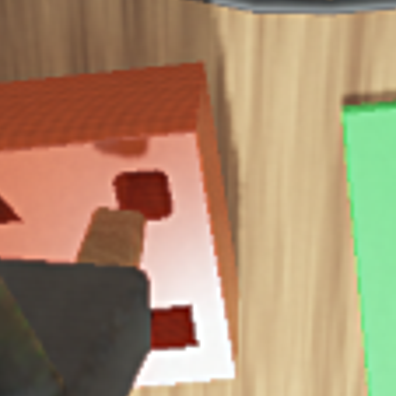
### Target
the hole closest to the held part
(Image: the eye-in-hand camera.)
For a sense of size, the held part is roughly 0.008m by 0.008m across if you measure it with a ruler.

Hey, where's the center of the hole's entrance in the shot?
[143, 196]

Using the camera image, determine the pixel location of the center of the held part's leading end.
[117, 234]

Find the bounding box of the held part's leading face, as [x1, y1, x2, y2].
[91, 207, 144, 260]

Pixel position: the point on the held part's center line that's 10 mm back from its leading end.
[111, 254]

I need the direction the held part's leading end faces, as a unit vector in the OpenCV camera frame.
[-0.08, -0.41, 0.91]

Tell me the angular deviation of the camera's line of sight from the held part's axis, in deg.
17°

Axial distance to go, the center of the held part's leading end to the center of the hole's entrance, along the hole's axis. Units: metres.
0.012 m

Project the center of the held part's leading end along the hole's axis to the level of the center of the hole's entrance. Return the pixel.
[125, 197]

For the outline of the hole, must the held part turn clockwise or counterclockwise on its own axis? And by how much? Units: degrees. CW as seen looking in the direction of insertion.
Counterclockwise, 16°

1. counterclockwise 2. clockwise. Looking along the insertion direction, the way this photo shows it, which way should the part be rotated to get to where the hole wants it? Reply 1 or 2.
1

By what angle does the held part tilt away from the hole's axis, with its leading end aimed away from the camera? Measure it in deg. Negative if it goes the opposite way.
12

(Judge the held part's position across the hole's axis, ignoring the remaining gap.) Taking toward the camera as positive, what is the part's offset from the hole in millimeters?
-1 mm
